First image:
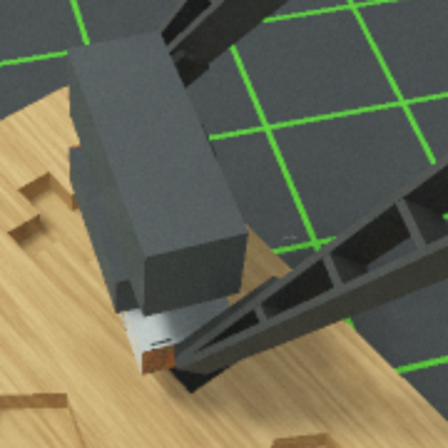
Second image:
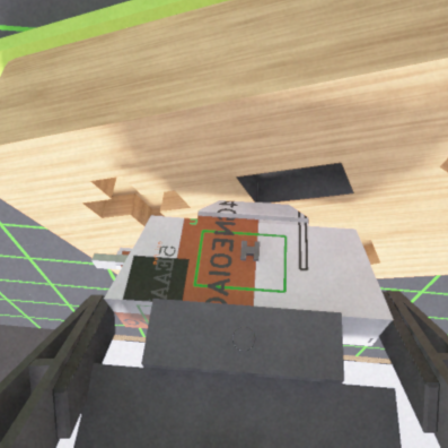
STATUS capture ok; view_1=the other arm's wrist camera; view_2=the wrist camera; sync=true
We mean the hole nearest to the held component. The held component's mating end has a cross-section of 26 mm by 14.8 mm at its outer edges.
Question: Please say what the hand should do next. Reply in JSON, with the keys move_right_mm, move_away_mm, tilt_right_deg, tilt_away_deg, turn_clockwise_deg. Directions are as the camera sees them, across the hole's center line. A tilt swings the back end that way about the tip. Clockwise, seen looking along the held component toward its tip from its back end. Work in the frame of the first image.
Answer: {"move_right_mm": 8.5, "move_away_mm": -7.5, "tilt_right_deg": 0, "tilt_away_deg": 0, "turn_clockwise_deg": -21}

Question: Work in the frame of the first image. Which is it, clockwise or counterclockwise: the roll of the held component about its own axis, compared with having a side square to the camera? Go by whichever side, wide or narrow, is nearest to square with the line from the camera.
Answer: counterclockwise

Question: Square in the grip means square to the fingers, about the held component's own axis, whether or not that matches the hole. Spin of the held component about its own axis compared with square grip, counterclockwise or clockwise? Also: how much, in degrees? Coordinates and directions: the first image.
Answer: 0 degrees
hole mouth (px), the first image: [180, 339]
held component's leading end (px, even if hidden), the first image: [147, 299]
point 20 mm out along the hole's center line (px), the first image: [184, 292]
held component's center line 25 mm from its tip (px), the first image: [149, 237]
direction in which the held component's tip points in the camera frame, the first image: [-0.05, 0.59, 0.81]
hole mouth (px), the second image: [295, 185]
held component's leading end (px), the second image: [253, 211]
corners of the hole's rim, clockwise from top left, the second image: [235, 176], [341, 162], [354, 193], [256, 204]
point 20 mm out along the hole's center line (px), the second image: [294, 264]
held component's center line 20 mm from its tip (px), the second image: [248, 292]
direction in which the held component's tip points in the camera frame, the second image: [0.07, -0.79, 0.61]
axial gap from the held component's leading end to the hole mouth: 5 mm
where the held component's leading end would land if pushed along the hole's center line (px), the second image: [255, 193]
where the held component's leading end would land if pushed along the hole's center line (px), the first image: [146, 311]
